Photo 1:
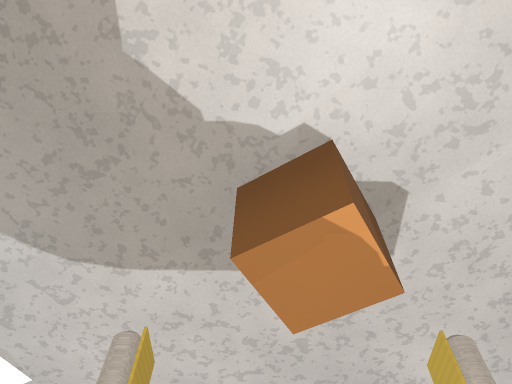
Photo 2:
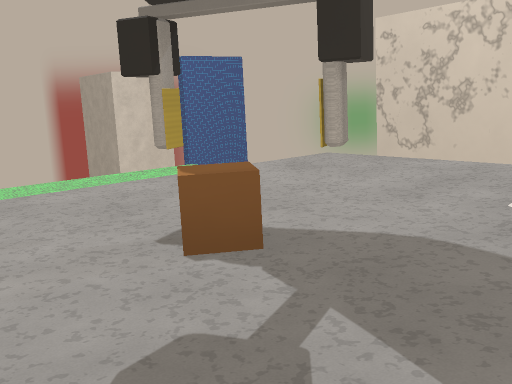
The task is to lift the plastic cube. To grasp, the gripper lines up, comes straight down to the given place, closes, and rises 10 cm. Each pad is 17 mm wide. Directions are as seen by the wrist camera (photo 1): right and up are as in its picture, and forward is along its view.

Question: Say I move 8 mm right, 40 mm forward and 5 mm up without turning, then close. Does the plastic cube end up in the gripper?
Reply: No.

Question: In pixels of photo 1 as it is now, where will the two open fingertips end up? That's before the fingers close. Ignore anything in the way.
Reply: (197, 295) and (410, 297)

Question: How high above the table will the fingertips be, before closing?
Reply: 10 mm

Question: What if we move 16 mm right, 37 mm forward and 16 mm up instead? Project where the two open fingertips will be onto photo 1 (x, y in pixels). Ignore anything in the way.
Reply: (216, 269) and (433, 272)

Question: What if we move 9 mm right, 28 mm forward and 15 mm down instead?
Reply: (194, 355) and (423, 358)
